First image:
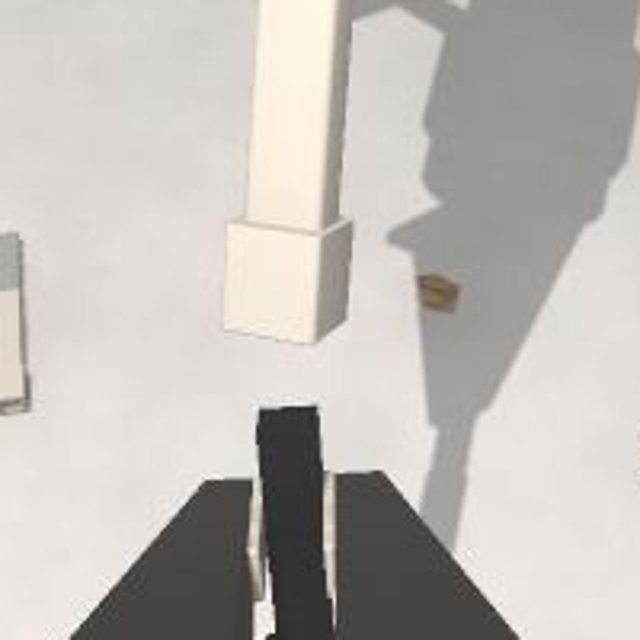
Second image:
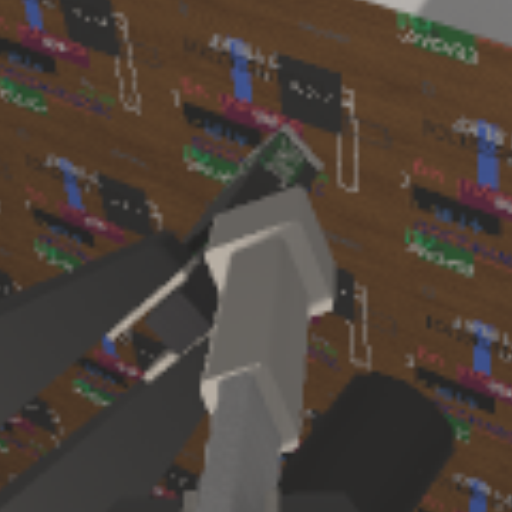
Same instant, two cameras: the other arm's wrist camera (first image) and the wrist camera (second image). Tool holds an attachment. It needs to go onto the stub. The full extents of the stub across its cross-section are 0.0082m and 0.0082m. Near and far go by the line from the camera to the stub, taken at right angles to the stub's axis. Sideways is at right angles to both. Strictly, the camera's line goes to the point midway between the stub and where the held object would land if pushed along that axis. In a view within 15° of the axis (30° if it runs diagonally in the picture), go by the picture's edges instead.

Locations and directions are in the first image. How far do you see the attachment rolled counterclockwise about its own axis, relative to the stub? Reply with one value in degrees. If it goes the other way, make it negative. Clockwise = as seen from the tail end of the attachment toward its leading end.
-21
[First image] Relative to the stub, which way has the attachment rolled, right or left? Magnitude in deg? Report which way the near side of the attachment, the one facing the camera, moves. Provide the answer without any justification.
21 deg left
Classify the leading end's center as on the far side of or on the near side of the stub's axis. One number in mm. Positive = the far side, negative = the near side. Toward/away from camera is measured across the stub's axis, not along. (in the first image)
23.2
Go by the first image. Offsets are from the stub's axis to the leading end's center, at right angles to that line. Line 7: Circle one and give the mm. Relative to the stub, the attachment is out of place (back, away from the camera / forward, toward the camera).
Back, away from the camera, 23.2 mm
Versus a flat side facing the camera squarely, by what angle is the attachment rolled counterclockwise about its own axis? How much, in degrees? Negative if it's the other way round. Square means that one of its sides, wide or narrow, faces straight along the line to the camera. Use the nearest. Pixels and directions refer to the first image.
-22
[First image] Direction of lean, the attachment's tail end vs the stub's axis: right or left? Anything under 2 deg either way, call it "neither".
Right
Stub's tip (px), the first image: [287, 418]
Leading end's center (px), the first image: [285, 325]
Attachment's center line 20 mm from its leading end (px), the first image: [293, 195]
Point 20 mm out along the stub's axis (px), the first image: [276, 275]
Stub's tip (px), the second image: [178, 324]
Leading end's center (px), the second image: [275, 242]
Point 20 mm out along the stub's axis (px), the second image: [152, 364]
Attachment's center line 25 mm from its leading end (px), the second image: [266, 303]
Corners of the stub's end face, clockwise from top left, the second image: [143, 321], [179, 290], [213, 328], [177, 358]
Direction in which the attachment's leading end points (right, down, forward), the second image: [0.01, -0.35, 0.94]
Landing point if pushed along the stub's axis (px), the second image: [280, 233]
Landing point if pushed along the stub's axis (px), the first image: [287, 360]
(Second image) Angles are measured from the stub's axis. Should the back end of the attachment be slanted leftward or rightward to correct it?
It should be slanted leftward.
